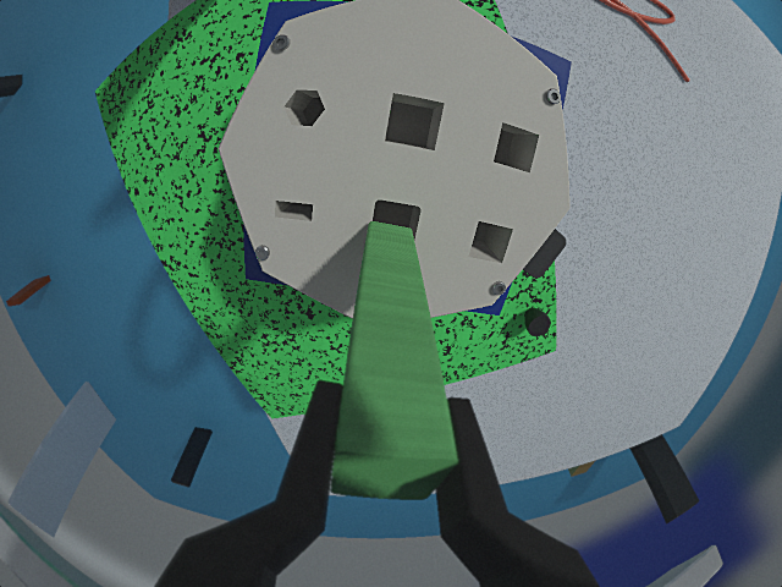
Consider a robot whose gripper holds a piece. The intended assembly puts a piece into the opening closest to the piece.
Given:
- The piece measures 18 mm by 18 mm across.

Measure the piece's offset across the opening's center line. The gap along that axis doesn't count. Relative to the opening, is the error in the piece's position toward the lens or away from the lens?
Away from the lens

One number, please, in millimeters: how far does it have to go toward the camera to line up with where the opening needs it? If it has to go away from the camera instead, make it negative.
+8 mm

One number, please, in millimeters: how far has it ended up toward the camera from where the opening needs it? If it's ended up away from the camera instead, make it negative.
-8 mm

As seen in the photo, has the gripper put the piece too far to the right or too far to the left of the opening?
It has put it too far to the left.

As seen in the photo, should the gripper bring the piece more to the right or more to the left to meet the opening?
It should bring it more to the right.

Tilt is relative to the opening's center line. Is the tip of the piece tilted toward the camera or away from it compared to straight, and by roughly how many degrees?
Toward the camera, 2°
